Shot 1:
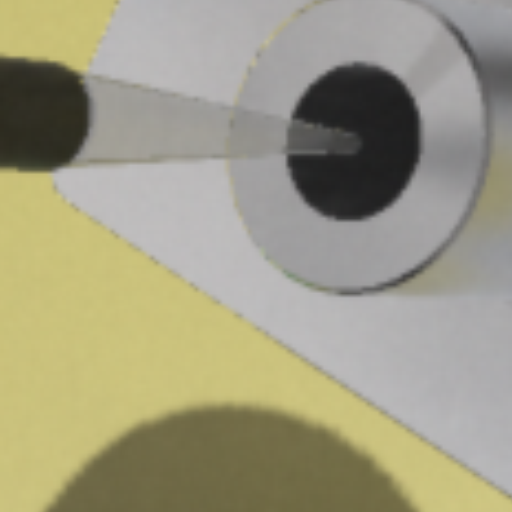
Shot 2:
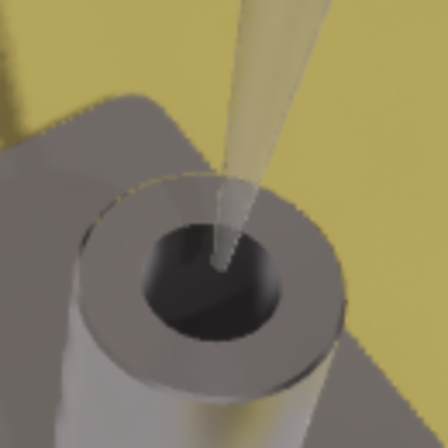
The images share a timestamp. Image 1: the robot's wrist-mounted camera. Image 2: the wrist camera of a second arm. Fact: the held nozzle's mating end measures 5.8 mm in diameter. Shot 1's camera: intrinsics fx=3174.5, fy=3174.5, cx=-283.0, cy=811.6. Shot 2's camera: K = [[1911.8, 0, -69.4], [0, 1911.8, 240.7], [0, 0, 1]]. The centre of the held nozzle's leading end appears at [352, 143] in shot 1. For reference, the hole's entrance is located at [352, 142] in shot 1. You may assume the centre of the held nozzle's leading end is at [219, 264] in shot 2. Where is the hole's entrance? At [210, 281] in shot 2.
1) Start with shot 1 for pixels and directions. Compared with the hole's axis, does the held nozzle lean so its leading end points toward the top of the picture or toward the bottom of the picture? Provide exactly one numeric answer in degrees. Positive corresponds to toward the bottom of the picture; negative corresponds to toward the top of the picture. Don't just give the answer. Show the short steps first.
Leading end at [352, 143]
30 mm back along its center line: [90, 120]
If it were straight, that would be at [90, 117]
The difference has a component of 3.7 px toward the bottom of the picture
At about 17.3 px/mm, that's 3.7 / 17.3 = 0.2 mm
Its back end leans asin(0.2 / 30) = 0° that way
Answer: 0
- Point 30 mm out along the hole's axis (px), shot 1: [93, 116]
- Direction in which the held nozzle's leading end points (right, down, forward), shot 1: [0.66, -0.11, 0.74]
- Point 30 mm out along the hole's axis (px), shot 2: [271, 16]
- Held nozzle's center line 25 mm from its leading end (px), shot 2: [273, 47]
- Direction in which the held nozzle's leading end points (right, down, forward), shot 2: [-0.01, 0.55, 0.83]
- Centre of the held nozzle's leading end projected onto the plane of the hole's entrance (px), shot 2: [217, 274]
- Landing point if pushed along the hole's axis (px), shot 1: [363, 144]

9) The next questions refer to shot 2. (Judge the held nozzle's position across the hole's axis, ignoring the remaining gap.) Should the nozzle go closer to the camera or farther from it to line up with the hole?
Closer
